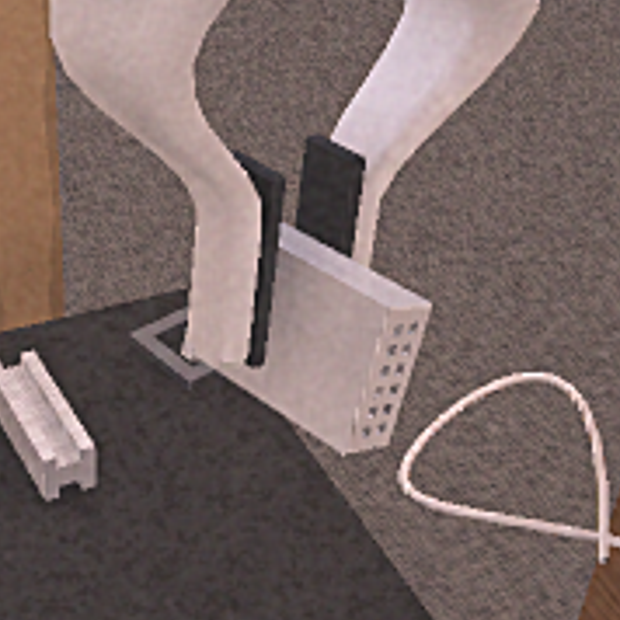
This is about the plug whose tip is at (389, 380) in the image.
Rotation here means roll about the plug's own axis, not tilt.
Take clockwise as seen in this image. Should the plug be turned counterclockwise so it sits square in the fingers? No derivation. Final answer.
Yes
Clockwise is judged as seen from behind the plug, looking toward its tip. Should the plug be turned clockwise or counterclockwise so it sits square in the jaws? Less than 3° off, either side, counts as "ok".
Clockwise
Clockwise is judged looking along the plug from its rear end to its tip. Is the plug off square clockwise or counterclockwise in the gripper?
Counterclockwise
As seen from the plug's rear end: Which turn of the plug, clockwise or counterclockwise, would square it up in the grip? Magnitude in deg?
11° clockwise
